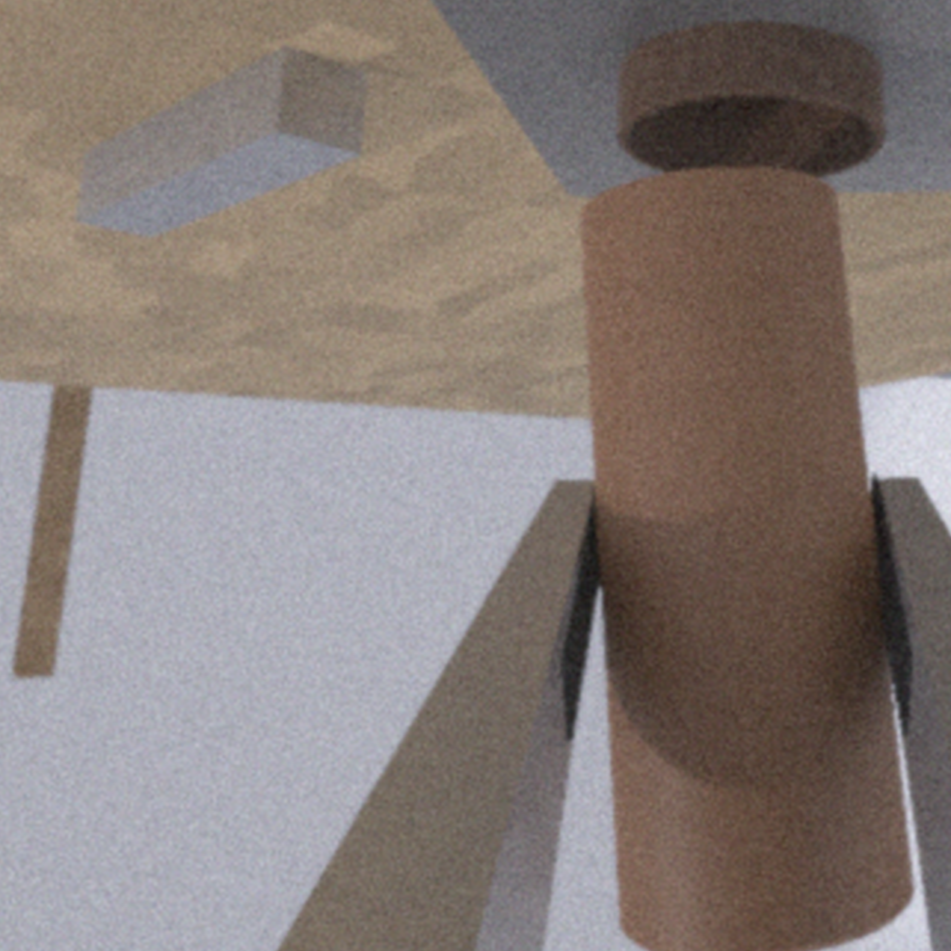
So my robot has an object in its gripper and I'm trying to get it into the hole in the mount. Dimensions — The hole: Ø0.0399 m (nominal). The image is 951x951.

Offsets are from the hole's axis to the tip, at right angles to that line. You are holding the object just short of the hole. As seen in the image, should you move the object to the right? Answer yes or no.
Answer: Yes
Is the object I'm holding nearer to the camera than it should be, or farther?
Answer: It's nearer than it should be.
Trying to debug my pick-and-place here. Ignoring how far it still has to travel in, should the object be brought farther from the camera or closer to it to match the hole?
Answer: Farther
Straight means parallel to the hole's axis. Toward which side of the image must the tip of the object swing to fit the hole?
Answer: Right
